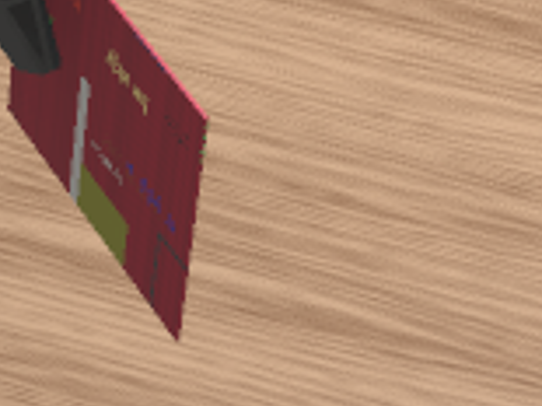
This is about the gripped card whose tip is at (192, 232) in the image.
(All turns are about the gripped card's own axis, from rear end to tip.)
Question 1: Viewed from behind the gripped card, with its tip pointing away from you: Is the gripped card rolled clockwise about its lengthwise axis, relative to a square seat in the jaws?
no

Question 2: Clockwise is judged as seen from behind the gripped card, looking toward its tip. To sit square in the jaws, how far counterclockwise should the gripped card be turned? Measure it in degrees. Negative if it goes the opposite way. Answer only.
-7.9
